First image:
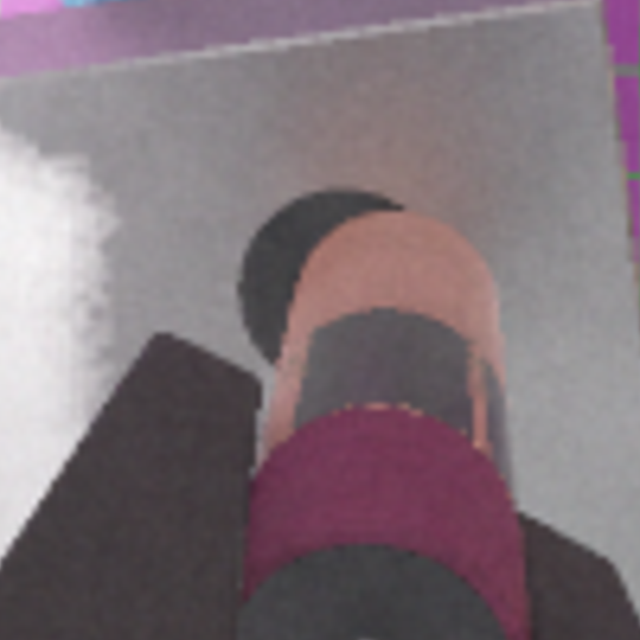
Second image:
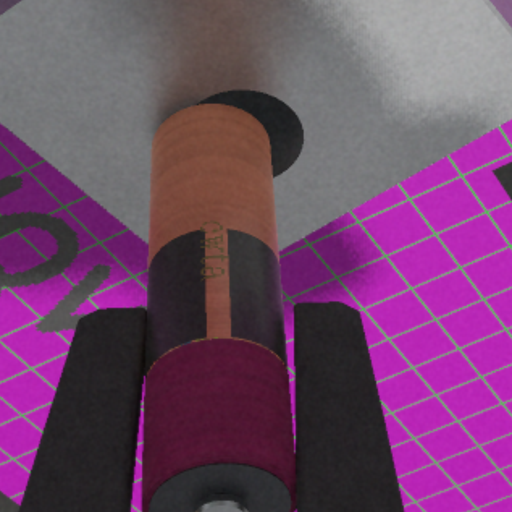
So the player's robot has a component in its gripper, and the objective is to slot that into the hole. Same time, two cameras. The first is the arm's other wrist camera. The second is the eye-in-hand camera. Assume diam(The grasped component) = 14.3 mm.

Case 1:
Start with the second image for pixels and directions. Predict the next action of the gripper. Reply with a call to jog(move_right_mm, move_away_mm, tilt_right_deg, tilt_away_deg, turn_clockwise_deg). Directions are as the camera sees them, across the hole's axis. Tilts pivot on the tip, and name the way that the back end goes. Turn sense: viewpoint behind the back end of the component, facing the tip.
jog(3.7, -1.1, -2, 0, 0)
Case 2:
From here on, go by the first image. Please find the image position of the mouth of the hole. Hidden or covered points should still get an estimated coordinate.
(344, 292)
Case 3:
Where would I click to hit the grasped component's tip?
(396, 307)
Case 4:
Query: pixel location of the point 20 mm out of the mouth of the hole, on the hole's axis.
(337, 403)
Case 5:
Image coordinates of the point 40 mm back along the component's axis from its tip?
(376, 577)
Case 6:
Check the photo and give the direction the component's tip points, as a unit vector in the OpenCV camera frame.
[0.08, -0.10, 0.99]
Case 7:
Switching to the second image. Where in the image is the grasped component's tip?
(211, 147)
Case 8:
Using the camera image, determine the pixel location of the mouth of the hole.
(241, 138)
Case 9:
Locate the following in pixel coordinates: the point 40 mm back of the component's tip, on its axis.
(218, 417)
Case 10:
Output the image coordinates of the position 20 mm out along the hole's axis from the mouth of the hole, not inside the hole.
(241, 258)
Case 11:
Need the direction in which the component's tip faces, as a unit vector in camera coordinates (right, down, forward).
[-0.11, -0.62, 0.78]
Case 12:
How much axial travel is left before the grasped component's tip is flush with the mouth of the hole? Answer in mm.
0.4 mm
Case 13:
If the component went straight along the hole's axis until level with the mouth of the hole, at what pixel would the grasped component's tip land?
(211, 145)
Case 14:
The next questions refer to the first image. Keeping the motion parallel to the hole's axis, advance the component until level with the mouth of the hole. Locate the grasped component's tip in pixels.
(396, 306)
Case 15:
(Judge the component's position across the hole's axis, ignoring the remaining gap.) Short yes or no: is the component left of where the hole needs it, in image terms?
No
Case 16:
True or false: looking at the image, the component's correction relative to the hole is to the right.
False
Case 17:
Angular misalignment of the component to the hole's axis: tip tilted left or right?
right
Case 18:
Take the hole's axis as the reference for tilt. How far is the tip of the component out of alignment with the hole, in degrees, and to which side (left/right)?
1.9 degrees, right
